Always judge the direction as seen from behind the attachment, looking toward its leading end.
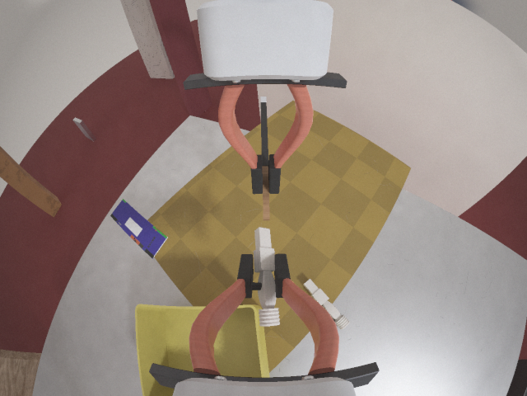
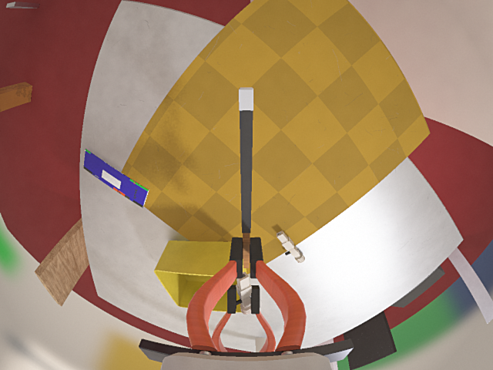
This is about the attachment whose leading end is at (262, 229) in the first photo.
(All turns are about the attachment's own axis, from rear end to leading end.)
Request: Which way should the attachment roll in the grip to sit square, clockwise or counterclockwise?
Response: Counterclockwise

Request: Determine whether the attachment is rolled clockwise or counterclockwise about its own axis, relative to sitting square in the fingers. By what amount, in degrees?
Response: Clockwise, 30°

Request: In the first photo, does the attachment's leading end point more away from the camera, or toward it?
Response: Away
